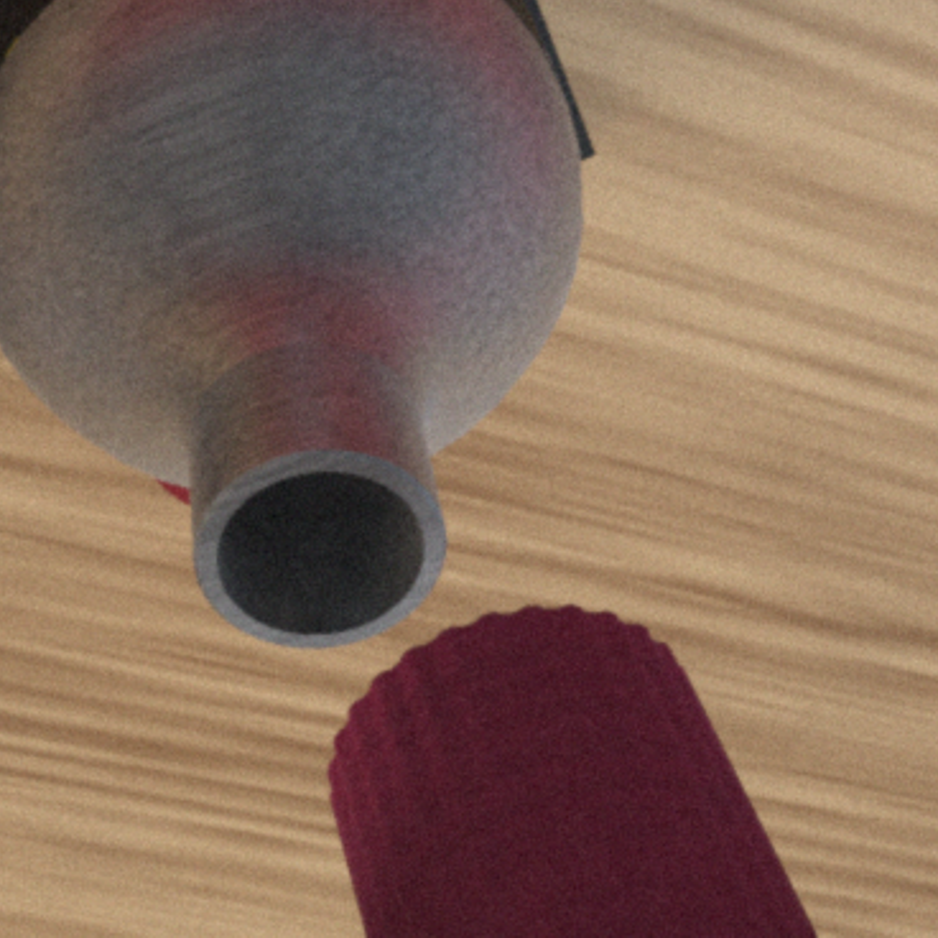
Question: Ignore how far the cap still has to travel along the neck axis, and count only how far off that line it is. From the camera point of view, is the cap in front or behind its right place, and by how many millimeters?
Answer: Behind, 2.8 mm
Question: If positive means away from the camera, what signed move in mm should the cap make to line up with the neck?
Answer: -2.8 mm
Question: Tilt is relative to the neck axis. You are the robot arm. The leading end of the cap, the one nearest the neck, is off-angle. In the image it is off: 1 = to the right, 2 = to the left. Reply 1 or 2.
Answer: 2
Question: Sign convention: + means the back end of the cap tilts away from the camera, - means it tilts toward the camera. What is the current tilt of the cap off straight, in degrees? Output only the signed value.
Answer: +2
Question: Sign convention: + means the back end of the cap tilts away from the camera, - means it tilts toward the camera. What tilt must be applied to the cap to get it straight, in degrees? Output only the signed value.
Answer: -2
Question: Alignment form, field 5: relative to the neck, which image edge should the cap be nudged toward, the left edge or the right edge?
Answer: Left edge
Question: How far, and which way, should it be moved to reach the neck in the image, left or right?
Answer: 8.3 mm left
